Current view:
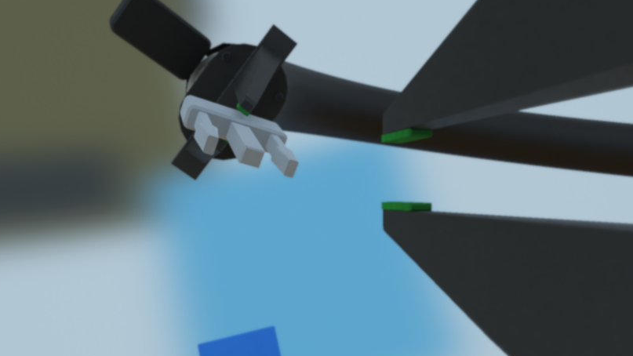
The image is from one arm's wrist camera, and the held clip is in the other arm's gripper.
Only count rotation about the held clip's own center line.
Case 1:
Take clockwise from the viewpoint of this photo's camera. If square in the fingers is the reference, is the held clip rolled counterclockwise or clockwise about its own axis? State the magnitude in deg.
counterclockwise, 18°
